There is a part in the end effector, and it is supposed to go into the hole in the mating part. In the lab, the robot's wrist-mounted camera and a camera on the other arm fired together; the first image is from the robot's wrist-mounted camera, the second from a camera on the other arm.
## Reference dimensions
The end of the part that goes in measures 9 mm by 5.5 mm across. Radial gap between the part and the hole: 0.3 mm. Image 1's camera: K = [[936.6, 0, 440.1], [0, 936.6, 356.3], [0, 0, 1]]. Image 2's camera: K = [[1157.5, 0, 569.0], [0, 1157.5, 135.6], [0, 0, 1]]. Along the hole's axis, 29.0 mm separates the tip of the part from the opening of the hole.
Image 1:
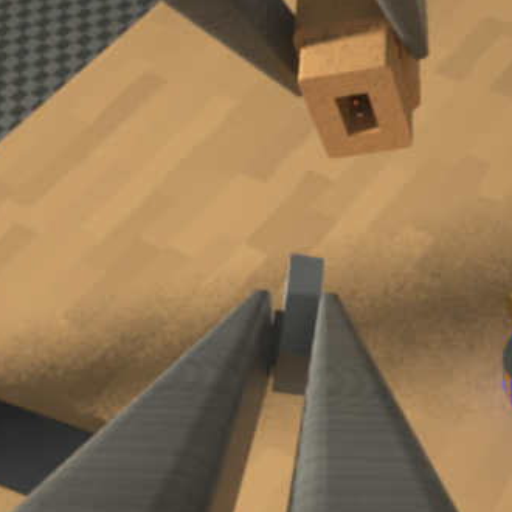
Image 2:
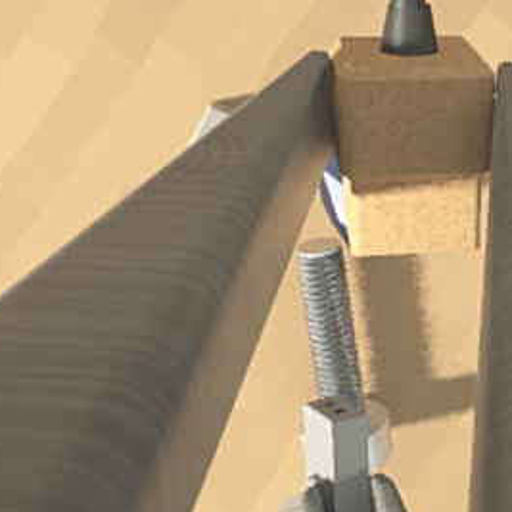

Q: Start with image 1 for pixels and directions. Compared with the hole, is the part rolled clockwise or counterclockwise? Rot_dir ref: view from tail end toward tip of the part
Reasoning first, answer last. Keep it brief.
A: Across its tip, its midline runs from x=288, y=270 to x=320, y=275
Matched to the hole, that would run from x=288, y=274 to x=320, y=270
So it's rolled about 24° clockwise
Answer: Clockwise
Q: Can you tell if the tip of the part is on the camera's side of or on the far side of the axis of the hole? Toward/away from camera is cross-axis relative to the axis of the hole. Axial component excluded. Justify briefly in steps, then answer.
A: Image 1: tip at x=304, y=272, hole at x=357, y=114
Image 2: tip at x=334, y=407, hole at x=409, y=226
Let g be the gap along the axis, d the offset away from image 1's camera, and s the offset to the right in image 1
s ≈ -7.8 mm
In image 1 it looks 26.2 mm out along the axis: 0.7 g + 0.71 d + 0.02 s = 26.2
In image 2 it looks 25.8 mm out along the axis: 0.94 g - 0.31 d - 0.14 s = 25.8
Solving: g = 29.1 mm, d = 8.5 mm
Answer: Far side
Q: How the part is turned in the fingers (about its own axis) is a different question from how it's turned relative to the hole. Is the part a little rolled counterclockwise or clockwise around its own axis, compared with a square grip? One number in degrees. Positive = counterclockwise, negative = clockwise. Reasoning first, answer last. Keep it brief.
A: Across its tip, its midline runs from x=288, y=270 to x=320, y=275
Square in the fingers, that would run from x=287, y=271 to x=320, y=273
So it's rolled about 8° clockwise
Answer: -8
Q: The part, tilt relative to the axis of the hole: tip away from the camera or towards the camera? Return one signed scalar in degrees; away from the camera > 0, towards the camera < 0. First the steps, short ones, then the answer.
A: Tip at x=304, y=272
20 mm back along its center line: x=295, y=367
If it were straight, that would be at x=297, y=375
The difference has a component of 7.0 px towards the camera
At about 3.2 px/mm, that's 7.0 / 3.2 = 2.2 mm
Its tail end leans asin(2.2 / 20) = 6° that way, so its tip points away from the camera
Answer: 6
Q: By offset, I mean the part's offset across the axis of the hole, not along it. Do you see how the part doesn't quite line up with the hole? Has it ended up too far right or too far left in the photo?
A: It's ended up too far left.
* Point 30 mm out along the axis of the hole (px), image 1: x=353, y=249
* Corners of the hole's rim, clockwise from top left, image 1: x=333, y=97, x=367, y=92, x=380, y=131, x=348, y=136
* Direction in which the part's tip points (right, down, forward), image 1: [-0.02, -0.79, 0.61]
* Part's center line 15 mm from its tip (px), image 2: x=338, y=505
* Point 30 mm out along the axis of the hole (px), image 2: x=408, y=427
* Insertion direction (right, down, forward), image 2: [0.04, -0.96, -0.26]
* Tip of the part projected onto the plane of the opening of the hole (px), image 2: x=331, y=216
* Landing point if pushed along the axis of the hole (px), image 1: x=312, y=144
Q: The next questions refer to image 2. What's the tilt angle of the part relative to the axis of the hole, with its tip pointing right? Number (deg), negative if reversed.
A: -1
